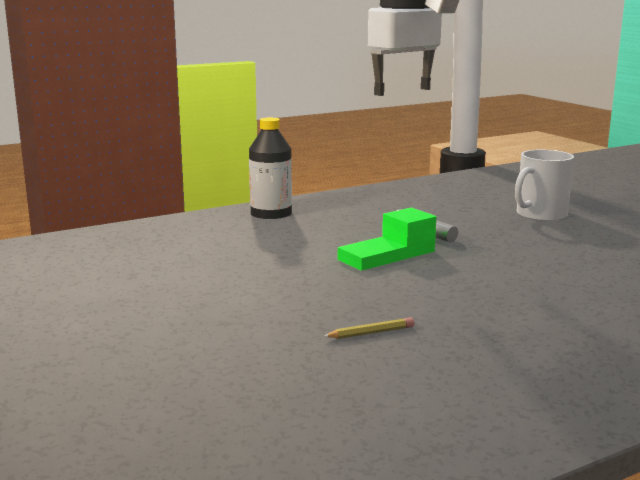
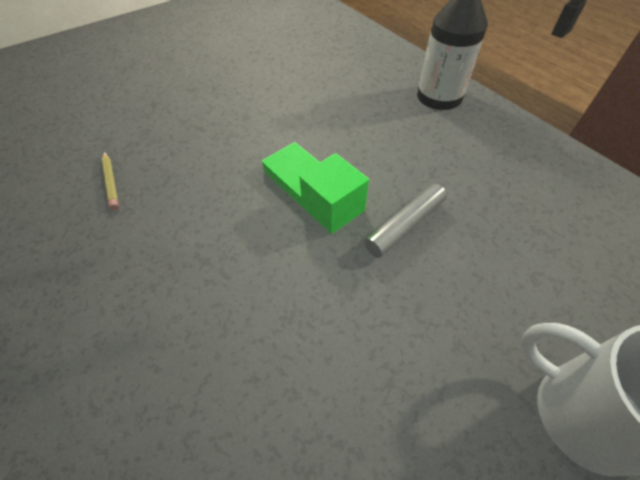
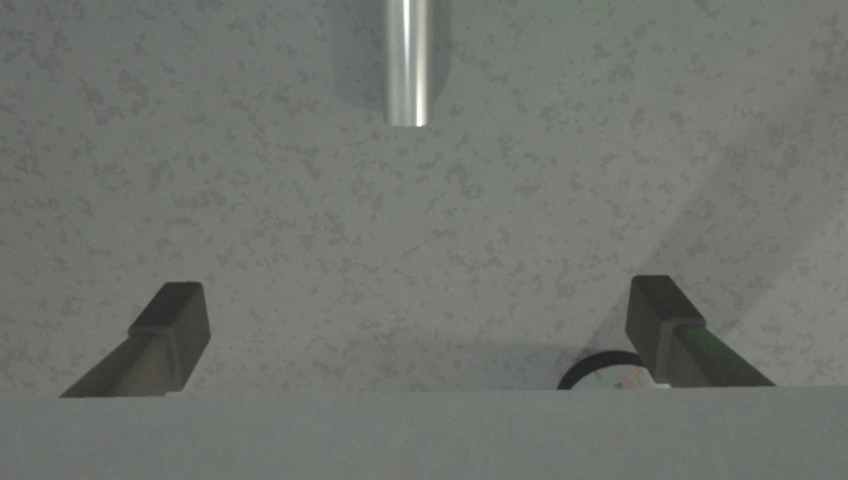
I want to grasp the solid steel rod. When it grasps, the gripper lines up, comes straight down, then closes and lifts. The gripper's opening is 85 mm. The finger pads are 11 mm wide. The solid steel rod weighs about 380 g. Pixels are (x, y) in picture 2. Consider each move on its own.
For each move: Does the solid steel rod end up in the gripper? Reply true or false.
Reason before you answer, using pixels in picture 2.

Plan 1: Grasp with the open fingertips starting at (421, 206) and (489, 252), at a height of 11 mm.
Way in: a finger hits the solid steel rod at (420, 201).
Answer: false

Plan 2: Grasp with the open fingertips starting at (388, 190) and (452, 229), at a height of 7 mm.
Way in: clear.
The fingers overlap it by 17 mm from their tips.
Width at the pads: 23 mm
Once gripped, the pads press on it head-on.
Weight: about 380 g
Center of mass: (406, 219), 24 mm horizontally from the middle of where it's gripped
The pads can hold that.
Answer: true
